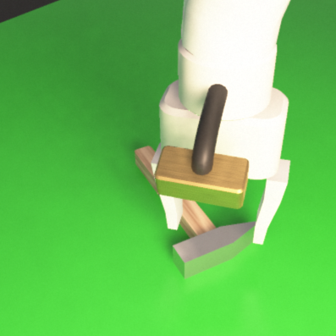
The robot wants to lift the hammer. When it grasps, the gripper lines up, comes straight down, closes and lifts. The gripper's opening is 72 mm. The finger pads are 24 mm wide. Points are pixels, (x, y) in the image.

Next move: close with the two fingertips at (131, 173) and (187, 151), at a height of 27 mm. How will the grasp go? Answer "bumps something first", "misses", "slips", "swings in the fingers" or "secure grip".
misses
